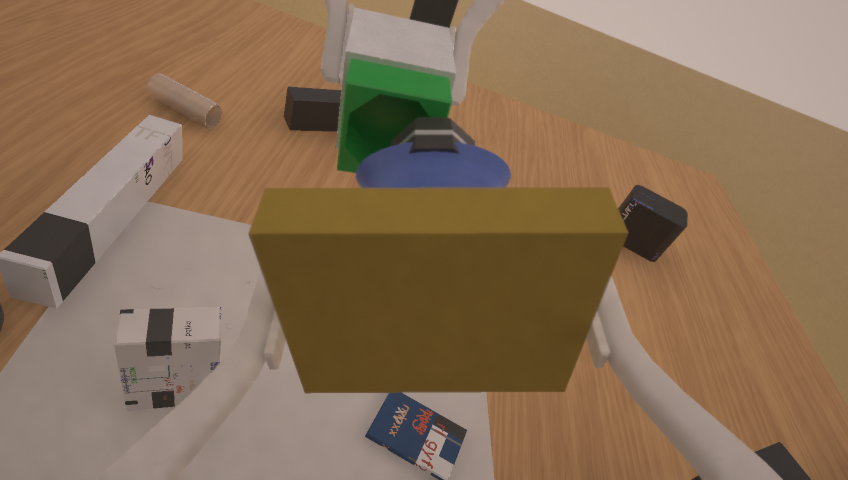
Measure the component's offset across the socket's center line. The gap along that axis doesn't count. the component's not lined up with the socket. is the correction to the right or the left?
to the left
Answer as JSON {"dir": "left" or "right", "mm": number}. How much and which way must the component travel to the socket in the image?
{"dir": "left", "mm": 10.3}
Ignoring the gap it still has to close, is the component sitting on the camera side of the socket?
No
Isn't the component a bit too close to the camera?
No
